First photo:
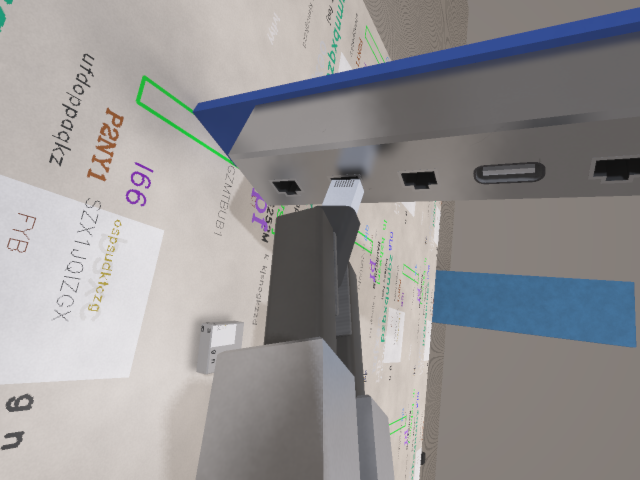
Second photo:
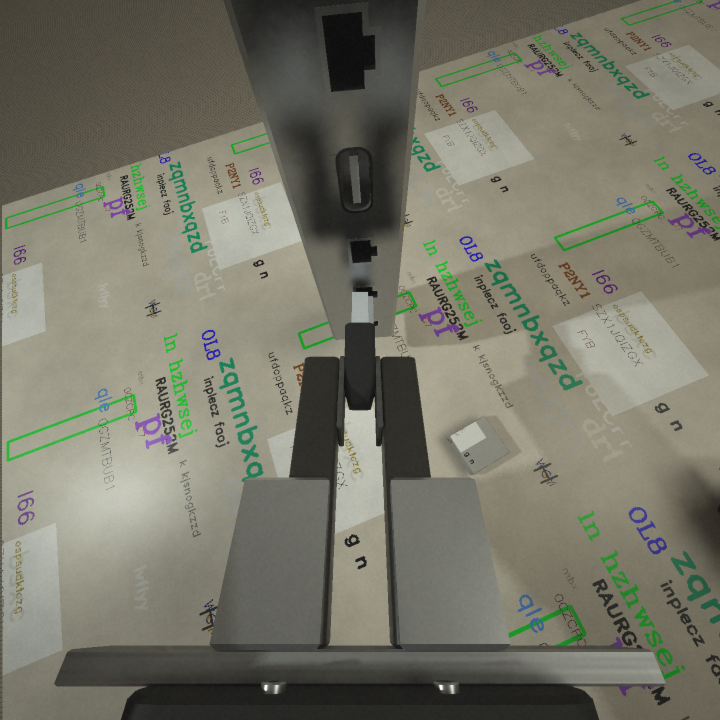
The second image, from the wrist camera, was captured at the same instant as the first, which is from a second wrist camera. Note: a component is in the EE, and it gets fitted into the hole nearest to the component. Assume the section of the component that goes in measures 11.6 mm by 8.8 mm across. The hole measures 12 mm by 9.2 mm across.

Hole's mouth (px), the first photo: [346, 182]
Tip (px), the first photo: [348, 185]
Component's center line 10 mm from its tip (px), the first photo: [341, 204]
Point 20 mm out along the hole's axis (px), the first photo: [333, 223]
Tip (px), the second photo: [360, 298]
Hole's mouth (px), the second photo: [364, 294]
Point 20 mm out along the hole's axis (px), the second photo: [366, 336]
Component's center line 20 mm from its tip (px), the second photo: [360, 342]
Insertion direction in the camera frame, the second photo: [-0.04, -0.94, 0.34]
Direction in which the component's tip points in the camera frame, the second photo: [0.00, -0.94, 0.34]
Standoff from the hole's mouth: 3.2 mm
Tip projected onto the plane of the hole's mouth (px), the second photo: [359, 292]
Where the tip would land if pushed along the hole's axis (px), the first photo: [350, 179]
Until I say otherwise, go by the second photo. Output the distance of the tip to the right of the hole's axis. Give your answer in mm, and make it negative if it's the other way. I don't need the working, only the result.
-2.1
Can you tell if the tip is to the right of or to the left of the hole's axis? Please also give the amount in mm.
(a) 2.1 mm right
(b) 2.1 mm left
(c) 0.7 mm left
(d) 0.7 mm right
b
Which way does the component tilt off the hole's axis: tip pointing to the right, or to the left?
Right
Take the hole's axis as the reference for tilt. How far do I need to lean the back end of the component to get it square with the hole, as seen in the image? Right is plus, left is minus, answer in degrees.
2°
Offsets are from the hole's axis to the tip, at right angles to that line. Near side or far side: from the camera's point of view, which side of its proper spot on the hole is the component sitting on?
Near side
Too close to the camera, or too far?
Too close.
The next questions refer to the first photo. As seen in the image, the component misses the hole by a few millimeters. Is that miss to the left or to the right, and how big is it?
To the right, 0.9 mm
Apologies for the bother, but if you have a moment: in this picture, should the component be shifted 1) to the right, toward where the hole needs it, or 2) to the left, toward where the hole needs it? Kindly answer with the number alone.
2
